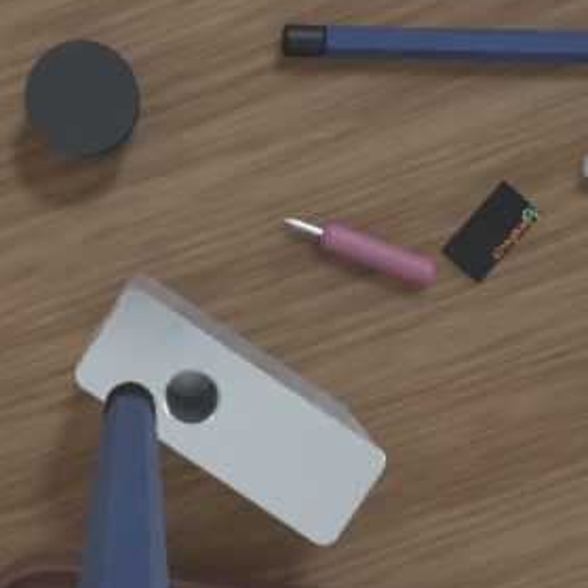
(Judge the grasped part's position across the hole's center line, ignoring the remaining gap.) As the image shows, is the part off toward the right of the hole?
No

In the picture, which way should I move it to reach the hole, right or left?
right

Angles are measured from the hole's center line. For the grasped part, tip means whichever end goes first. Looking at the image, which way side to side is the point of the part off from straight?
Left

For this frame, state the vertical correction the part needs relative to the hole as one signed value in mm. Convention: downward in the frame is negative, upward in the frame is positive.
-13.1 mm

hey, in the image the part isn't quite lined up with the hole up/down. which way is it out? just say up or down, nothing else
up
